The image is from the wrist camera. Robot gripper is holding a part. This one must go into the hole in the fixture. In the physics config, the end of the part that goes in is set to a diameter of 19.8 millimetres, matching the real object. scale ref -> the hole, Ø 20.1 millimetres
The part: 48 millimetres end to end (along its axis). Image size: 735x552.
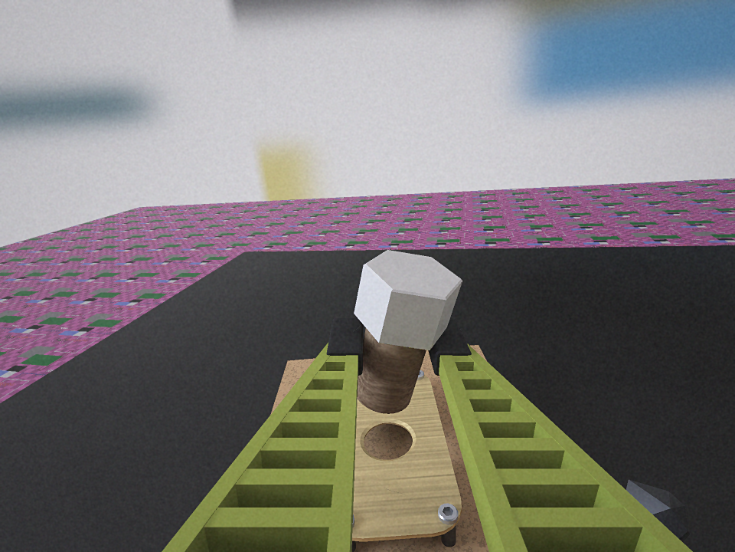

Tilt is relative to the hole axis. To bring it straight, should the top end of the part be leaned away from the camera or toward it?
Lean it 7 degrees away from the camera.

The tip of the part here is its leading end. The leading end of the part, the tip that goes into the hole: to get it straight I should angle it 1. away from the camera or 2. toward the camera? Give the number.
2

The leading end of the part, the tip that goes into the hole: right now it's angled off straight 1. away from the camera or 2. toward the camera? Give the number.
1

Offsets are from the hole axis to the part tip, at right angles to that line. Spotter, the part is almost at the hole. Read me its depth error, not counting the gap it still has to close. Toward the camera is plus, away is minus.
+15.4 mm

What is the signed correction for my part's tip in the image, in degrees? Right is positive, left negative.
15°

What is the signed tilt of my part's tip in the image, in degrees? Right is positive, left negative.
-15°

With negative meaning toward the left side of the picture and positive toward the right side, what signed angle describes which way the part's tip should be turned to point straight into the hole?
+15°
